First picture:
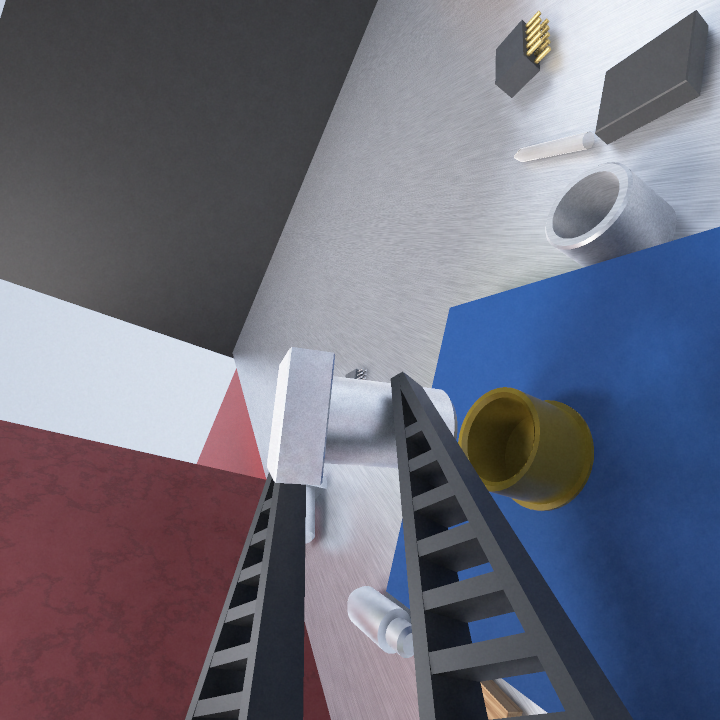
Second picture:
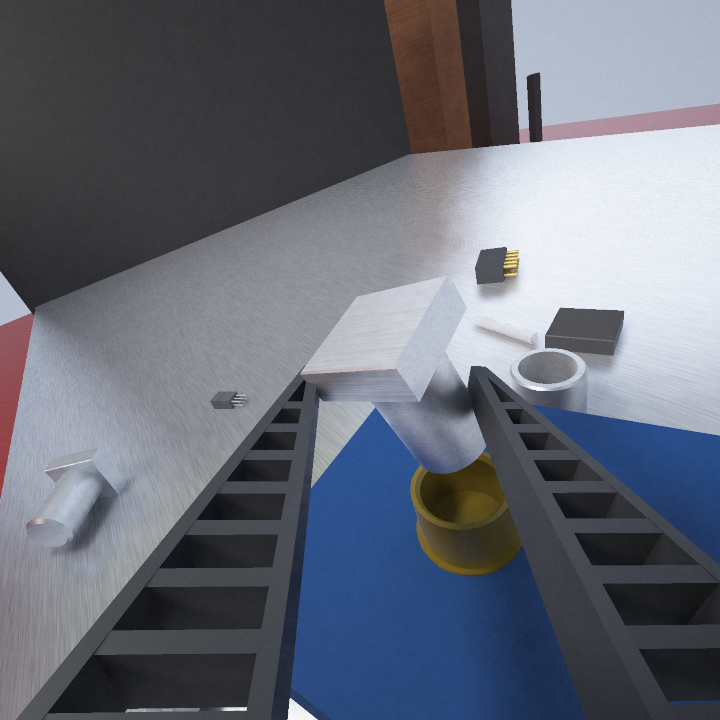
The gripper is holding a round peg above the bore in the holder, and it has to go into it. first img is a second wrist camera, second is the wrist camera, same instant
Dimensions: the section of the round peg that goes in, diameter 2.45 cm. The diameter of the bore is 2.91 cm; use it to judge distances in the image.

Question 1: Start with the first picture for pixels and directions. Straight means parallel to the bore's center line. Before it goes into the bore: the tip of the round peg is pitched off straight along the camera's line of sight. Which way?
Toward the lens
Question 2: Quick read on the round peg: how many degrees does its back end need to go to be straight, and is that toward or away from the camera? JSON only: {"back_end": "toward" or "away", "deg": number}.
{"back_end": "toward", "deg": 11}
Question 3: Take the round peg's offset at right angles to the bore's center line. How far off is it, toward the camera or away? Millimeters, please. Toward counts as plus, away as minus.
+3.8 mm
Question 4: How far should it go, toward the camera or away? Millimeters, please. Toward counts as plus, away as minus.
-3.8 mm
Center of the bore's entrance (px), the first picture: (494, 437)
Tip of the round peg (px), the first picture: (441, 430)
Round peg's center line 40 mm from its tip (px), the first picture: (310, 417)
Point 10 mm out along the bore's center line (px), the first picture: (473, 429)
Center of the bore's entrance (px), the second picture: (460, 484)
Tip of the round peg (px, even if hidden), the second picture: (453, 443)
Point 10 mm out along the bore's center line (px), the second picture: (456, 465)
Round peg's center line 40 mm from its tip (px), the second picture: (390, 351)
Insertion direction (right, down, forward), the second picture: [0.26, 0.82, 0.52]
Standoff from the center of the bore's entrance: 25.1 mm
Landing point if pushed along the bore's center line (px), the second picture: (464, 496)
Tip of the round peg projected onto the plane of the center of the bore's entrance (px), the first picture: (499, 450)
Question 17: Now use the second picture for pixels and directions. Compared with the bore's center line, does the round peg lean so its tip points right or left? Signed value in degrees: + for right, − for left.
16
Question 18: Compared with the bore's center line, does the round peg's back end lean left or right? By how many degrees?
Left, 16°
